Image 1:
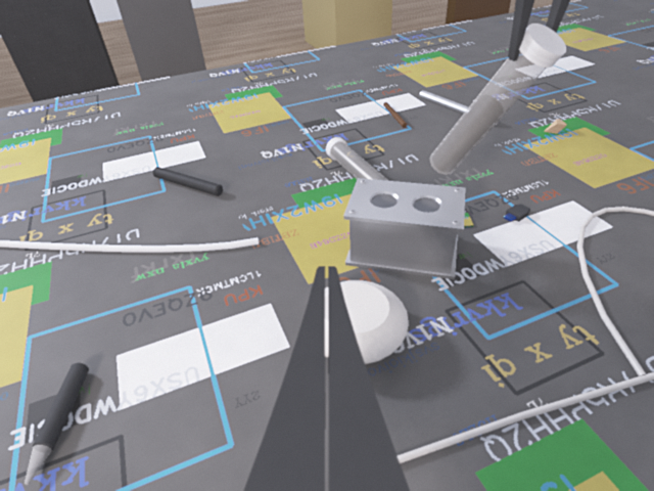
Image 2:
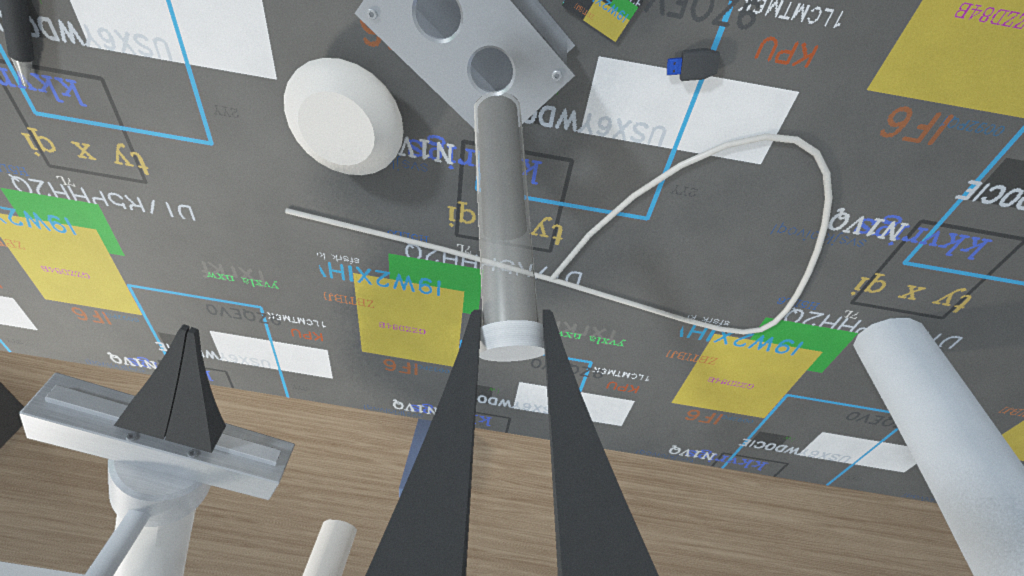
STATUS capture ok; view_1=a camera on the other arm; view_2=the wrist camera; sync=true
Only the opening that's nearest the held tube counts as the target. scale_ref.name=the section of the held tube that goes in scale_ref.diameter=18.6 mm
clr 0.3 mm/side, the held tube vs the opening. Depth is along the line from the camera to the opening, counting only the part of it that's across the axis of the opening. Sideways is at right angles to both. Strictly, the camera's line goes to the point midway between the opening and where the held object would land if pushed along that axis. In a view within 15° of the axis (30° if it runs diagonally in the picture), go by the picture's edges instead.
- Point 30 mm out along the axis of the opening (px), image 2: (481, 97)
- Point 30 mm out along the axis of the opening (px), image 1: (430, 167)
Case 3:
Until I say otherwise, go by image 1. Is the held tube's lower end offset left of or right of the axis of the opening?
Right
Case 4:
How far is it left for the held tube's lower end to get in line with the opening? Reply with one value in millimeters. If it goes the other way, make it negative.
6.7
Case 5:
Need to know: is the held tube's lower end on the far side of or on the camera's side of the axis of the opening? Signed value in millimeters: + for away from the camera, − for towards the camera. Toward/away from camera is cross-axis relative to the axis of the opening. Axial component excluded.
2.4
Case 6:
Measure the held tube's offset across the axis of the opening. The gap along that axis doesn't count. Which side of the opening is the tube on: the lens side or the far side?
the far side
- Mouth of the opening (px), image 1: (426, 203)
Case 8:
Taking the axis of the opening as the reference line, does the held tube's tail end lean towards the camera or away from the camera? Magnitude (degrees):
14° towards
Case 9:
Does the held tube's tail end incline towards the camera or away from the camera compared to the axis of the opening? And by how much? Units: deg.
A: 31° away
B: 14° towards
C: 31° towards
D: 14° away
B
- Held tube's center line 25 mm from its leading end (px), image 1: (462, 139)
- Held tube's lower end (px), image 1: (441, 164)
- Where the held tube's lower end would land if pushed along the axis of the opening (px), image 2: (505, 79)
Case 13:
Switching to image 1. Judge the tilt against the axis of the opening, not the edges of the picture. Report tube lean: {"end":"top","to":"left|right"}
{"end":"top","to":"right"}
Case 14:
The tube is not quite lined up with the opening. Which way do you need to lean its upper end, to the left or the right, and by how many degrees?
To the left, 25°
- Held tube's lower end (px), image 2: (497, 106)
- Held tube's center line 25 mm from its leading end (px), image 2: (500, 159)
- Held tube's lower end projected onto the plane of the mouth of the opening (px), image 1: (436, 202)
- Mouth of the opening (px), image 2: (491, 71)
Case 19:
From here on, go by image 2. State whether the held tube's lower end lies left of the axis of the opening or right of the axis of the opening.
Right
